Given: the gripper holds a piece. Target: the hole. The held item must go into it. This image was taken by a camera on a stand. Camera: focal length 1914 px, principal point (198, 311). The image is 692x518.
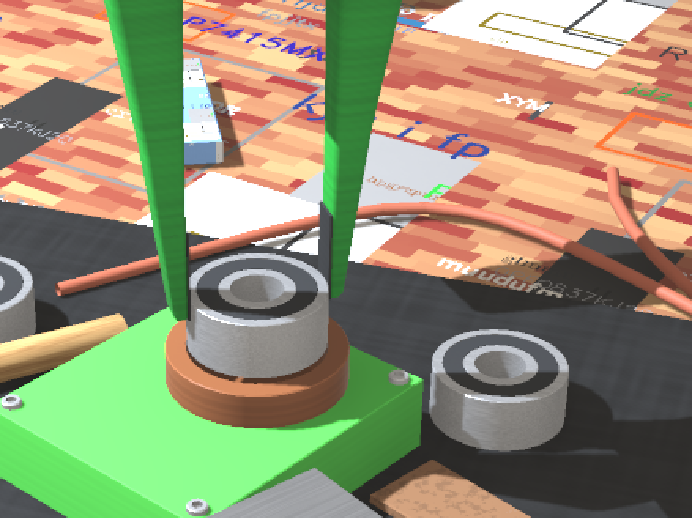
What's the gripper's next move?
It's lined up and straight, so push it straight in.
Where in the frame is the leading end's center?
(257, 339)
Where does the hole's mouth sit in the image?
(257, 344)
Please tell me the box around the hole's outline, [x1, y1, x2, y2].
[186, 307, 328, 383]
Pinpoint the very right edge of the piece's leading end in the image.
(327, 339)
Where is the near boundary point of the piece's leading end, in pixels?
(256, 378)
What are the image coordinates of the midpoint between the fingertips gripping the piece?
(255, 302)
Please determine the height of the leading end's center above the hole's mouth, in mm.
1.8
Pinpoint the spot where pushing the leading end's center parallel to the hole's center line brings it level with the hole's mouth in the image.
(257, 344)
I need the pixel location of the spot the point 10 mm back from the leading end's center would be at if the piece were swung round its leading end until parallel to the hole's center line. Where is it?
(257, 312)
